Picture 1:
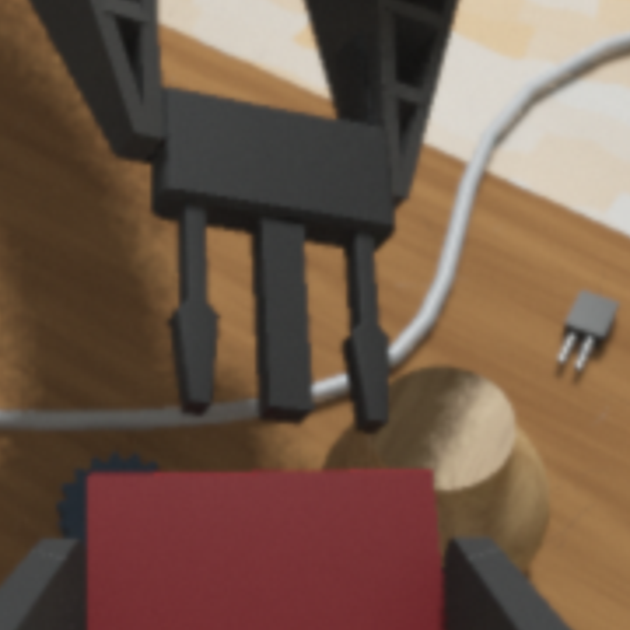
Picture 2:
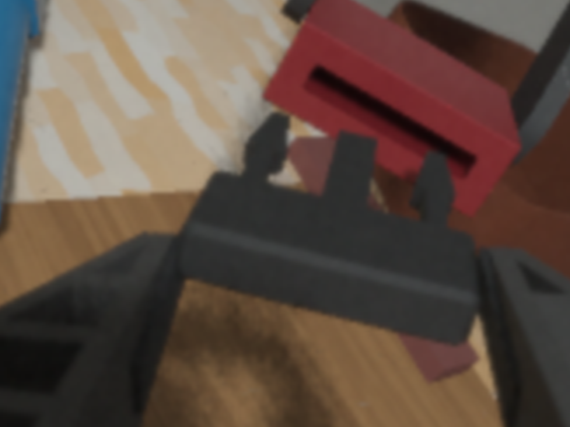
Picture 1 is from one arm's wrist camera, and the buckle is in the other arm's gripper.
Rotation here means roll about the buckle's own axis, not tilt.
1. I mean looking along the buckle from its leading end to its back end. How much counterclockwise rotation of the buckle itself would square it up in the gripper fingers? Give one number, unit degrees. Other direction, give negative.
-11
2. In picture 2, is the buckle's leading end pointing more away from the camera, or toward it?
Away
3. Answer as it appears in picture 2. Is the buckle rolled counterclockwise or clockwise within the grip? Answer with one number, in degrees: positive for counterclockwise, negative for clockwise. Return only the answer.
-11
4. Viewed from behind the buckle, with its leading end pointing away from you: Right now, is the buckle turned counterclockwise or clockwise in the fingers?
Clockwise
